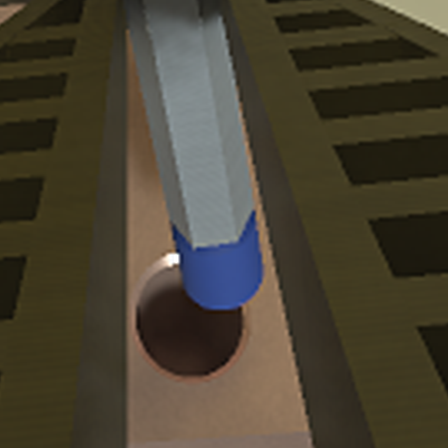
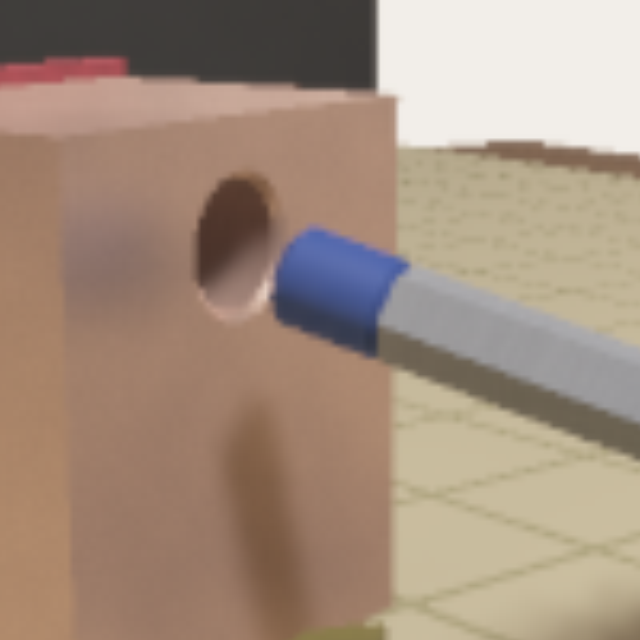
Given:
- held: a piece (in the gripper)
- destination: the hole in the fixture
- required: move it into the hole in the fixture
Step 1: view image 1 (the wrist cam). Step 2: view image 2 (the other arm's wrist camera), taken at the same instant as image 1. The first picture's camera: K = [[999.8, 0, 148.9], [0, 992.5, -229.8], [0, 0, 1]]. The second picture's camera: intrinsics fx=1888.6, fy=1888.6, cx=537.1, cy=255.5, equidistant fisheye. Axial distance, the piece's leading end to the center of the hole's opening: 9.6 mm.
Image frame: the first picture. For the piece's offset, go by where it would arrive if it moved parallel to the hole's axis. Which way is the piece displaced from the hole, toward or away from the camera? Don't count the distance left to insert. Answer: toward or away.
away

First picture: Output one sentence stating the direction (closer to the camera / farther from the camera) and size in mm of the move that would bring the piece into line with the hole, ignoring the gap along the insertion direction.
Move it 2.4 mm closer to the camera.

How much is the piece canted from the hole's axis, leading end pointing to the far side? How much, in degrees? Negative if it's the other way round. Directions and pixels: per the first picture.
-12

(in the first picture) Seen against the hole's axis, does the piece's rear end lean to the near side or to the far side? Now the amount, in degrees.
Far side, 12°

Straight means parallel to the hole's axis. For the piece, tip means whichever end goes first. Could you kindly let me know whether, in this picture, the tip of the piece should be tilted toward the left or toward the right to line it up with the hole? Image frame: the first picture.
The tip should be tilted toward the left.

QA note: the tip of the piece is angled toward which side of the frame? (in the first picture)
Right
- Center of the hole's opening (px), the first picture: [189, 314]
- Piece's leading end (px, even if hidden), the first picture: [223, 276]
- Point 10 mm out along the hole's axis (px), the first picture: [194, 286]
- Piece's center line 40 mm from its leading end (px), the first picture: [182, 52]
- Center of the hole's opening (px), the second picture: [241, 246]
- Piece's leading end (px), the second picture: [291, 272]
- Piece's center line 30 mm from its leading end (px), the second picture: [550, 370]
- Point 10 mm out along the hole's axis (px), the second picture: [315, 255]
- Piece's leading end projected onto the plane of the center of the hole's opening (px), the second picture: [219, 263]
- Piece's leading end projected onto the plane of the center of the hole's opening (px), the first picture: [217, 303]
